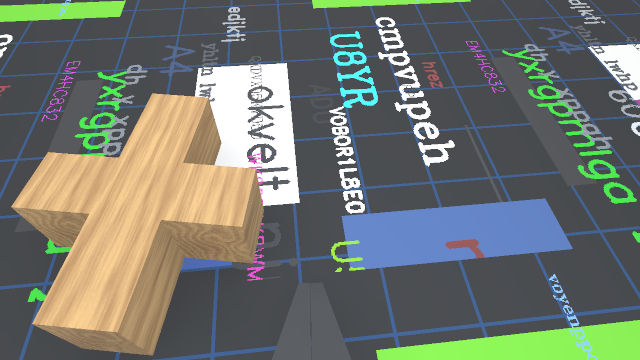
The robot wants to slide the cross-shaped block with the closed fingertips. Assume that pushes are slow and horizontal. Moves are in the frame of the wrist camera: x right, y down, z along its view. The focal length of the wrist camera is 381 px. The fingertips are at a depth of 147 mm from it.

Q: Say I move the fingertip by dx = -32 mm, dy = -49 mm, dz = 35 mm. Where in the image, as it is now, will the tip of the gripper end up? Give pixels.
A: (246, 173)

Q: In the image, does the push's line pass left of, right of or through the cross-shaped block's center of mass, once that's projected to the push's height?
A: Right of it

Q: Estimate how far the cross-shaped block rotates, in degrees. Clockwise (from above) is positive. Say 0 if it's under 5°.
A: -24
